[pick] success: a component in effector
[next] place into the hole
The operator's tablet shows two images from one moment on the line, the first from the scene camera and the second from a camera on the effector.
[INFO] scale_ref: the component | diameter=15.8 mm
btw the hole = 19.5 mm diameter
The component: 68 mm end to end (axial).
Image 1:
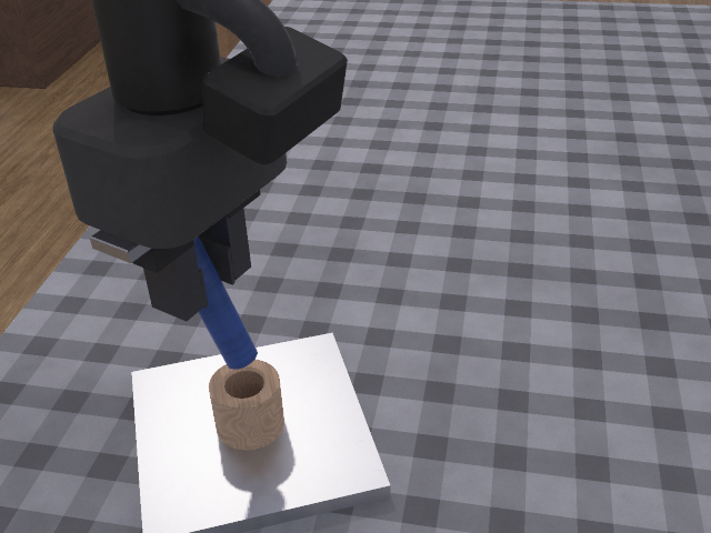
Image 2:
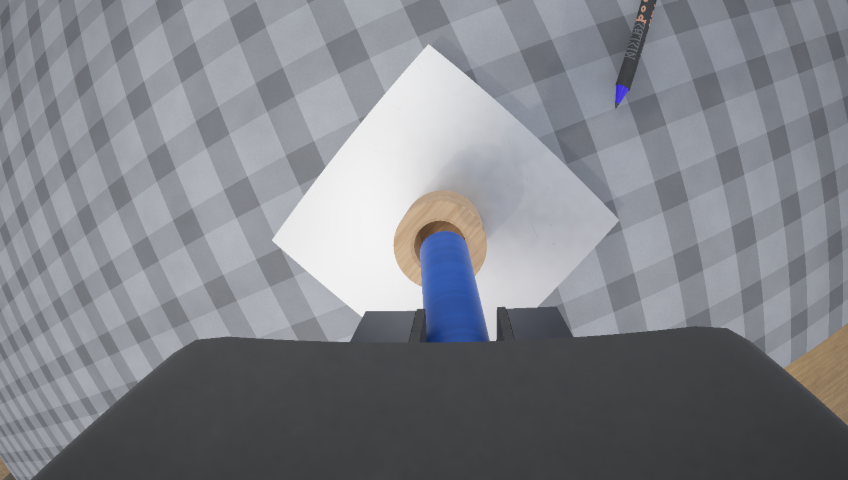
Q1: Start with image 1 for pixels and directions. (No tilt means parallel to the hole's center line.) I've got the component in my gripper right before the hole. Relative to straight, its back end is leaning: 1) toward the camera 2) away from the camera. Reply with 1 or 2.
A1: 2
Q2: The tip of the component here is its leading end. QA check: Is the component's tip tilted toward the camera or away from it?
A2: The tip is tilted 8° toward the camera.
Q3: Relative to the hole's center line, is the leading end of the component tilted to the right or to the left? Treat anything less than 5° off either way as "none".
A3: Right
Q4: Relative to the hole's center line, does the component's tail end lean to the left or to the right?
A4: Left
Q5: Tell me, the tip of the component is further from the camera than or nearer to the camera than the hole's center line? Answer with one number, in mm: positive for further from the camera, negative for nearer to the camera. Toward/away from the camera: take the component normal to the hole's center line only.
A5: -4
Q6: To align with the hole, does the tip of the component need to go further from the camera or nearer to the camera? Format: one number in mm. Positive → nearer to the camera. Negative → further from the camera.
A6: -4
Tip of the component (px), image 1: (242, 358)
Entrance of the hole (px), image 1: (244, 382)
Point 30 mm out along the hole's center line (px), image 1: (237, 336)
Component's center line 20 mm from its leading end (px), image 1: (225, 325)
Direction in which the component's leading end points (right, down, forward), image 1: [0.33, 0.80, 0.50]
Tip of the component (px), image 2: (444, 252)
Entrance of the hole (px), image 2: (439, 247)
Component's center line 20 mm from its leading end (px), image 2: (449, 289)
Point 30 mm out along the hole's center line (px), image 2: (436, 272)
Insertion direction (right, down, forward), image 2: [0.08, -0.24, 0.97]
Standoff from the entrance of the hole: 19 mm
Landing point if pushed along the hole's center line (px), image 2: (445, 238)
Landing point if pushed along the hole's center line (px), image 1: (246, 387)
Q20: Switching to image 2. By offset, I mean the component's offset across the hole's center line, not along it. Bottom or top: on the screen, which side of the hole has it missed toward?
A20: top
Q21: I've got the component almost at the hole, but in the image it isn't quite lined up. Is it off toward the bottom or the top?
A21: top
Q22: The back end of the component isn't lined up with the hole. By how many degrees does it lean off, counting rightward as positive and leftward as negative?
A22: +6°
